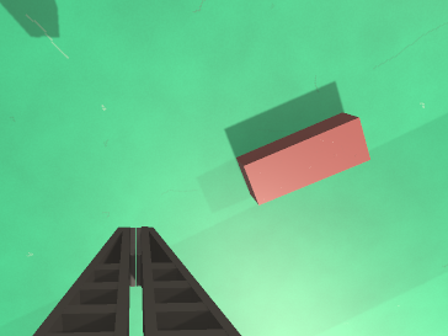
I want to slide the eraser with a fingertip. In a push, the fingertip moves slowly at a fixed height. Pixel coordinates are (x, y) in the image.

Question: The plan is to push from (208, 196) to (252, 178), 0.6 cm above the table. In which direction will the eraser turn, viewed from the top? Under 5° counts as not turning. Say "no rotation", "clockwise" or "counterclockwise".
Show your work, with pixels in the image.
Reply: In the image, it goes mostly right.
The center of mass is at (300, 158).
The push's line passes through the center of mass.
Pushing right, through the center of mass, slides it with almost no turn.
Answer: no rotation
